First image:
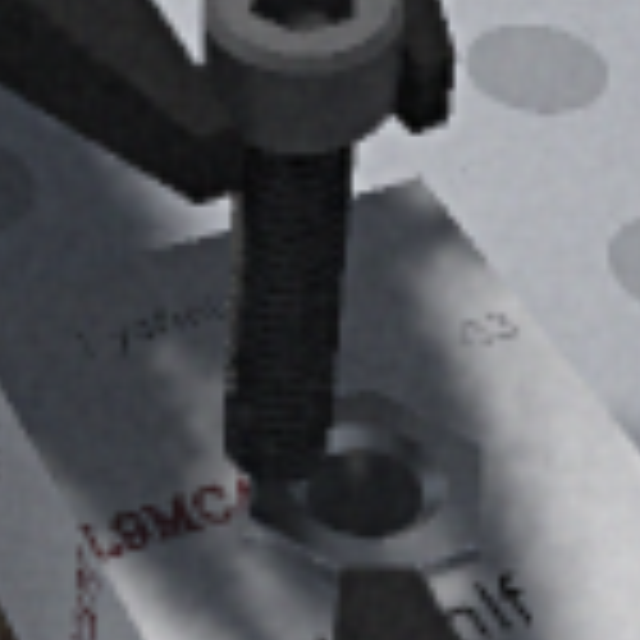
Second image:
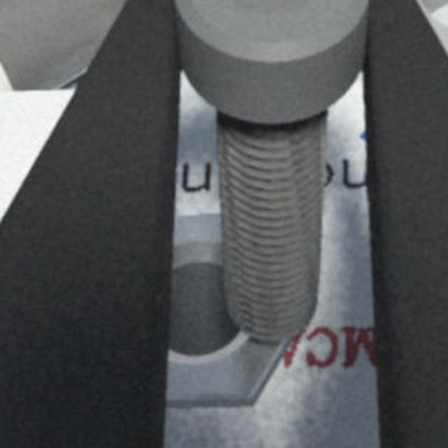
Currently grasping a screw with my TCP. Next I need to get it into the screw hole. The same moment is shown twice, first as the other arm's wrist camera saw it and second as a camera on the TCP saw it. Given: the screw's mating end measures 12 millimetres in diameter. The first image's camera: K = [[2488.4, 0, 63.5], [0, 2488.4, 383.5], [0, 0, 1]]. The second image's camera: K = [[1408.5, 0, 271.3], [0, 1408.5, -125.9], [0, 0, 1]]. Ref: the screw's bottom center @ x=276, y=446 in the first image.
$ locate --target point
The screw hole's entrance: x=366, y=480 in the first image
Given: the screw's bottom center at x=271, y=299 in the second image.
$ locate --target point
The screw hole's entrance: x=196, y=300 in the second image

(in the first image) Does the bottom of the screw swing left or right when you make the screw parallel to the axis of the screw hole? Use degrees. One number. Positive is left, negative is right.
3
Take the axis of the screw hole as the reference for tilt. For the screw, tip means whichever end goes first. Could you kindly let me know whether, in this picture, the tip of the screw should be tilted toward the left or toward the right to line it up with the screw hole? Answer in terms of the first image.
The tip should be tilted toward the left.
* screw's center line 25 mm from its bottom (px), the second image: x=271, y=191
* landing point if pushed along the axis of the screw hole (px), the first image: x=270, y=485
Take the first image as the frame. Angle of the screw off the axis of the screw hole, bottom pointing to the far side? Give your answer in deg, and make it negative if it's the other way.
3
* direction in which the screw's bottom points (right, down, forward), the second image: [0.00, 0.70, 0.71]
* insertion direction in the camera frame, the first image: [-0.03, 0.70, 0.72]
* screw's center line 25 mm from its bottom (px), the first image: x=285, y=287
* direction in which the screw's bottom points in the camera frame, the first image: [0.02, 0.67, 0.74]
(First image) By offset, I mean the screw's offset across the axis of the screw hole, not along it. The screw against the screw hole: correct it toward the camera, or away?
away
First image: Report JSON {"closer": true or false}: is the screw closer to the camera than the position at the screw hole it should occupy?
{"closer": true}
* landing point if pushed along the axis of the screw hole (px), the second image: x=274, y=323
